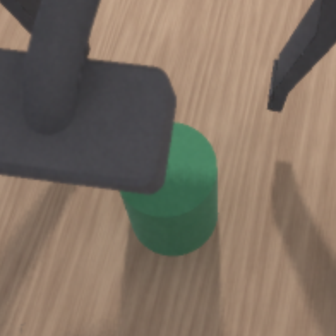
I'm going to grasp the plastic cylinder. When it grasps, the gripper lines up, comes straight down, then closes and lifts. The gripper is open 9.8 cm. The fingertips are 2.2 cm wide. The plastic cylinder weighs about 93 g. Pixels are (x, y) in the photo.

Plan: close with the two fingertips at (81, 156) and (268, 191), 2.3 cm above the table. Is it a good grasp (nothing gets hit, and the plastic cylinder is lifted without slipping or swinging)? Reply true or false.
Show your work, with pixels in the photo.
Way in: clear.
The fingers overlap it by 3.8 cm from their tips.
Width at the pads: 4.6 cm
Once gripped, the pads press on it about 5° from head-on.
Weight: about 93 g
Center of mass: (170, 191), 1.4 cm horizontally from the middle of where it's gripped
The pads can hold that.
Answer: true
